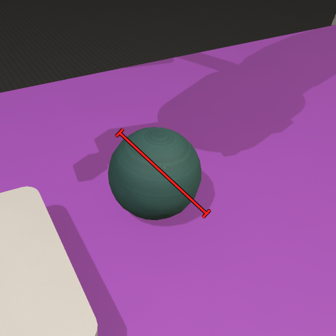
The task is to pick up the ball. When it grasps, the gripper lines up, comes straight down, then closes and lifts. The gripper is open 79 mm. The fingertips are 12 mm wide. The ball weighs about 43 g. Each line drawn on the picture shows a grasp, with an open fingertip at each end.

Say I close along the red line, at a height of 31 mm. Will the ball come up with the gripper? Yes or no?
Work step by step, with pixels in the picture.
Open fingertips: [119, 132] and [206, 213]
Way in: clear.
The fingers overlap it by 20 mm from their tips.
Width at the pads: 49 mm
Once gripped, the pads press on it about 10° from head-on.
Weight: about 43 g
Center of mass: [154, 173], 0 mm horizontally from the middle of where it's gripped
The pads can hold that.
Answer: Yes
